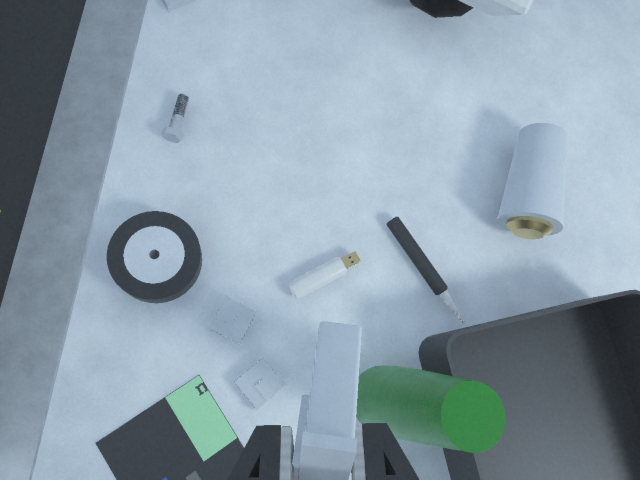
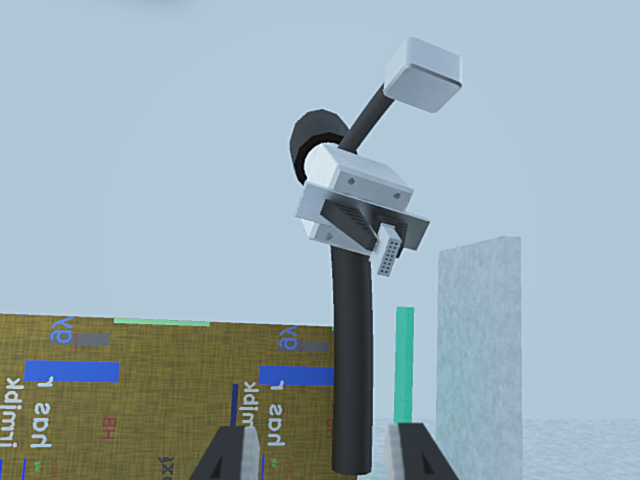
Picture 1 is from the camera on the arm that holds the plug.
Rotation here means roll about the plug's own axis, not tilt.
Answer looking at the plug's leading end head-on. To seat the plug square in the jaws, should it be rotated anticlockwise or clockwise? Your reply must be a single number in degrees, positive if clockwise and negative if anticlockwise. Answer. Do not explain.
+4
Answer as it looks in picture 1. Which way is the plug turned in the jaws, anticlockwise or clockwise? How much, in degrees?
4 degrees clockwise
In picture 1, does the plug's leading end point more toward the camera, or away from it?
away
